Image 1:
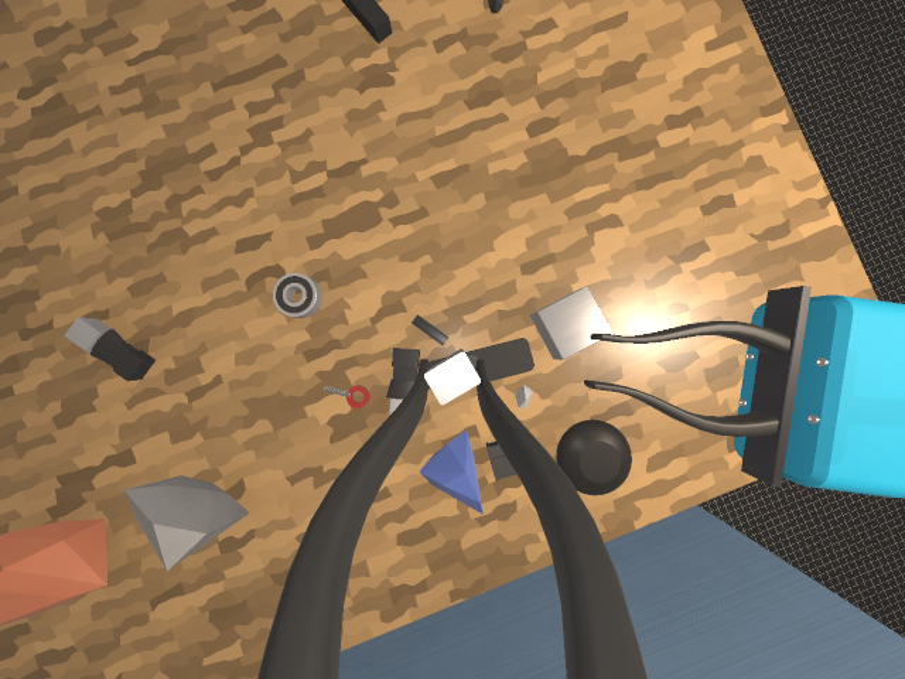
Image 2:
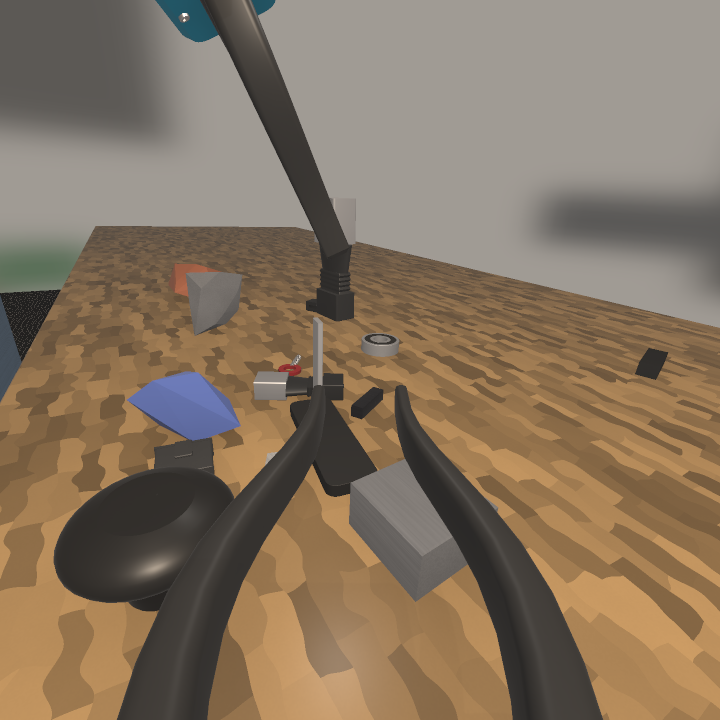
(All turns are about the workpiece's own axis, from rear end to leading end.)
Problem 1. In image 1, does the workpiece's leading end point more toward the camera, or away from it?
away
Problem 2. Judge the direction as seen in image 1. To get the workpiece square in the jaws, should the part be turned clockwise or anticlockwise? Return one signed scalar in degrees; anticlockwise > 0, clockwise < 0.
-30.6
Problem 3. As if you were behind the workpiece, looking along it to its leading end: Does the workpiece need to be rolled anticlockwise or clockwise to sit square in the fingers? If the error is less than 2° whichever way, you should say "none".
clockwise
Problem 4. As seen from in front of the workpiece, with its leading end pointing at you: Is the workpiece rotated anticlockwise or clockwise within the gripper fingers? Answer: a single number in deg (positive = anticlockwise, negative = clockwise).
-30.6
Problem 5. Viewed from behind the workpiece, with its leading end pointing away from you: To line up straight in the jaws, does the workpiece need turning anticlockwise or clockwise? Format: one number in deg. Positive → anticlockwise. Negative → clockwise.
-30.6
